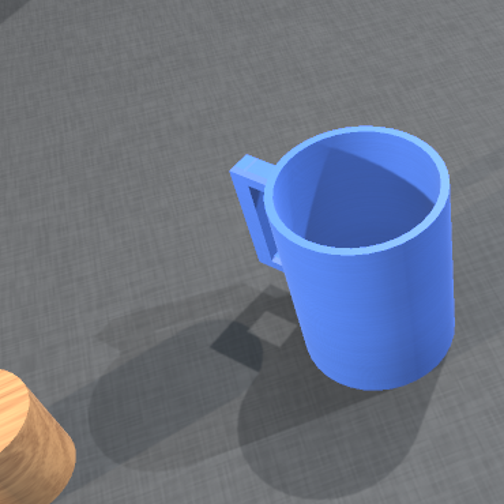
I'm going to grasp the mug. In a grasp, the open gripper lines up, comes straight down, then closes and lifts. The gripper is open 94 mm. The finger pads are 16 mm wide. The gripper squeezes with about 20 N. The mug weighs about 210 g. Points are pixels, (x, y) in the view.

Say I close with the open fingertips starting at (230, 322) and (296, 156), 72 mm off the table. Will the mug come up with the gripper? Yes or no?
Yes
